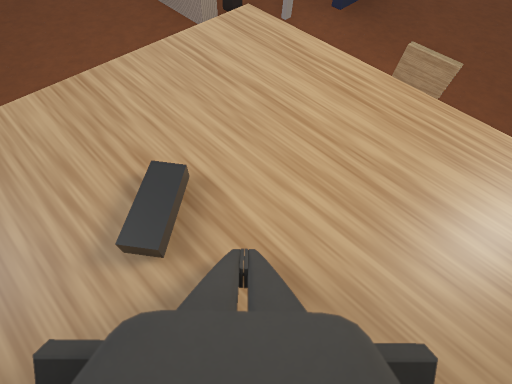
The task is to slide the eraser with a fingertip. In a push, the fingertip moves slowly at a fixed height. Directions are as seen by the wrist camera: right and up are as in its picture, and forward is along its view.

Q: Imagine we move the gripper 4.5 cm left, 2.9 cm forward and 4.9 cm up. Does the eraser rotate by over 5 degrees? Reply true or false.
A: true
